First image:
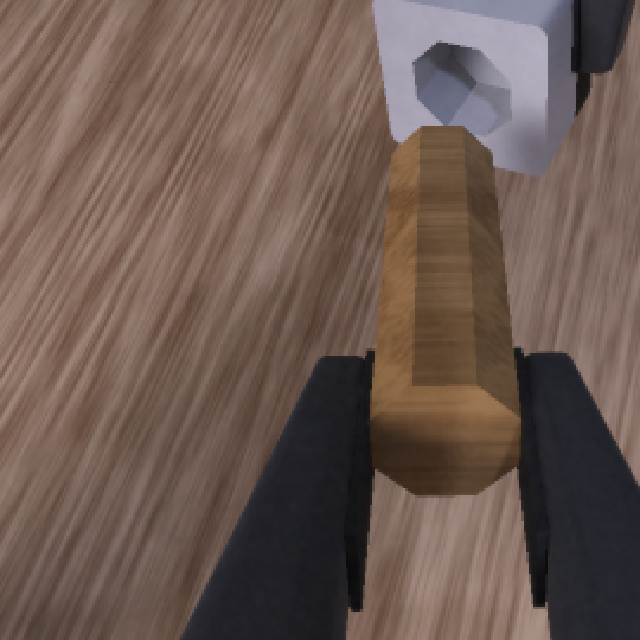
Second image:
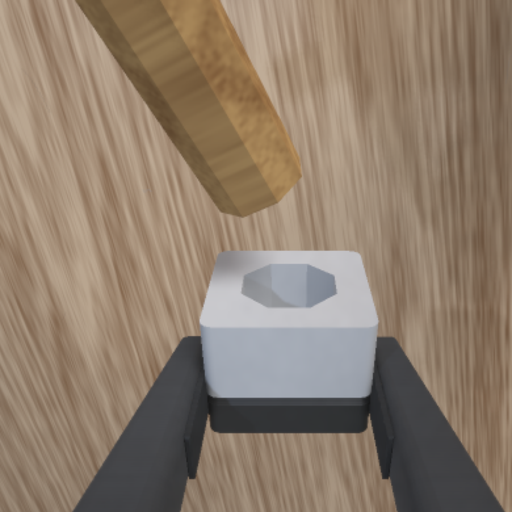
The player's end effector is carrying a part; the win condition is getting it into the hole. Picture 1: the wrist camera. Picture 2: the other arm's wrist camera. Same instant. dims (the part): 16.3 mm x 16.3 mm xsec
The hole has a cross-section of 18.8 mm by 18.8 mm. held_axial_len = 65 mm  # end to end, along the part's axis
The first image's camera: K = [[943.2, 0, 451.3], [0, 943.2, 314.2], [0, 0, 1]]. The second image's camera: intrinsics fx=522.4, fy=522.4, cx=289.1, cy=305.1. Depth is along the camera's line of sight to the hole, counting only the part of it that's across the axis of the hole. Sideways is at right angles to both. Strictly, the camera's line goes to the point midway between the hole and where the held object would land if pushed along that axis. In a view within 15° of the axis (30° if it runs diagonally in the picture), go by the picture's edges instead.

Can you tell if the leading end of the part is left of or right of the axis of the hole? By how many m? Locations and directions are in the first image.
right, 0.005 m
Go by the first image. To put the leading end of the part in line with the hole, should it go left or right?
left
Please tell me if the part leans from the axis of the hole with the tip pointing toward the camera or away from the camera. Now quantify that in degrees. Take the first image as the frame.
away, 26.0°
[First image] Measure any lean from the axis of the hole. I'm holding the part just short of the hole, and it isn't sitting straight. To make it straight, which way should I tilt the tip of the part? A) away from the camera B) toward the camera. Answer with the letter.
B
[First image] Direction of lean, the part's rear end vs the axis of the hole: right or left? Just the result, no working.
right
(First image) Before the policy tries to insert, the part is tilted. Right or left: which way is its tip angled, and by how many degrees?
Left, 14.3 degrees
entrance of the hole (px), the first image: (462, 90)
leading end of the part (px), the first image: (442, 171)
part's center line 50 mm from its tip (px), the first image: (444, 359)
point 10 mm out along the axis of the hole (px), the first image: (438, 124)
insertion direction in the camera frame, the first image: [0.41, -0.71, 0.57]
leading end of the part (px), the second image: (260, 184)
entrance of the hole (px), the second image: (289, 284)
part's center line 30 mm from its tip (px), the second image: (165, 24)
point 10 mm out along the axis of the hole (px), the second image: (289, 238)
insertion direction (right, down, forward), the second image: [0.00, 0.86, 0.51]
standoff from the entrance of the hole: 0.020 m
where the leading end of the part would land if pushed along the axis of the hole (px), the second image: (262, 282)
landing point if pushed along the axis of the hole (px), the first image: (489, 99)
